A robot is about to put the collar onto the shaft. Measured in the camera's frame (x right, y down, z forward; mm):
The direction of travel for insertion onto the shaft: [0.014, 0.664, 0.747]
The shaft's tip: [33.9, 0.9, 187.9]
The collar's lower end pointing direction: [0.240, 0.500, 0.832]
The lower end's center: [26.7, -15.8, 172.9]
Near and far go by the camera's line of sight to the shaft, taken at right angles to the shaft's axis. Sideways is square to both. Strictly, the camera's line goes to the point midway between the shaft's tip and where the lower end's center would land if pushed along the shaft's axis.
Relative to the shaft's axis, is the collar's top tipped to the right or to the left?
Left

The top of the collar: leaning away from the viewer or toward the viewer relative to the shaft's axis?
Toward

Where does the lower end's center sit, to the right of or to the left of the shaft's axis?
Left

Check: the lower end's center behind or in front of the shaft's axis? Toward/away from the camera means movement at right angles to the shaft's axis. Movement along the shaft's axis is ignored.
Behind
